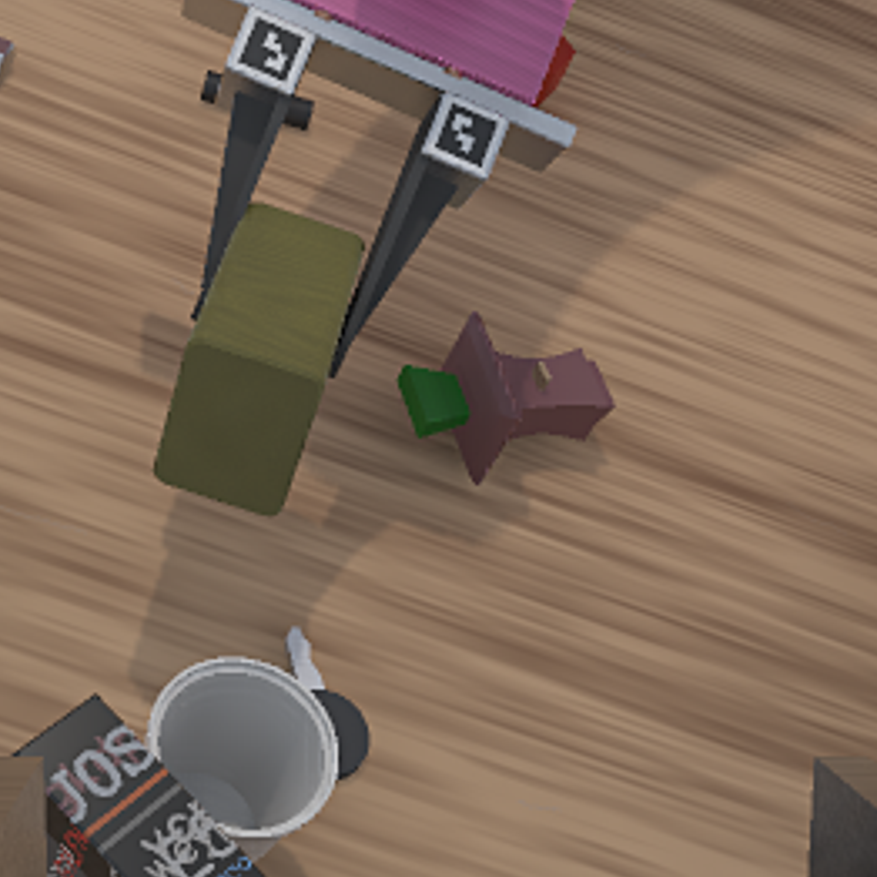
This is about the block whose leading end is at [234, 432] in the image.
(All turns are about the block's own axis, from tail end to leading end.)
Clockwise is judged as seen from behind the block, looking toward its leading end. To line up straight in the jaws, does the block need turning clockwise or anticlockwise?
anticlockwise

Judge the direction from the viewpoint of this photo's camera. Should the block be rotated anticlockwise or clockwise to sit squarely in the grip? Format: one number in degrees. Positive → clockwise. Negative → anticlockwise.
6

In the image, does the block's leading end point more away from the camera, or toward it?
toward

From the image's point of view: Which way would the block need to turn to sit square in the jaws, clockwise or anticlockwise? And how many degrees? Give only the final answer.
6° clockwise

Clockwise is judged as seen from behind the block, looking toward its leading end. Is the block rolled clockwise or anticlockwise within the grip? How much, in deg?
6° clockwise
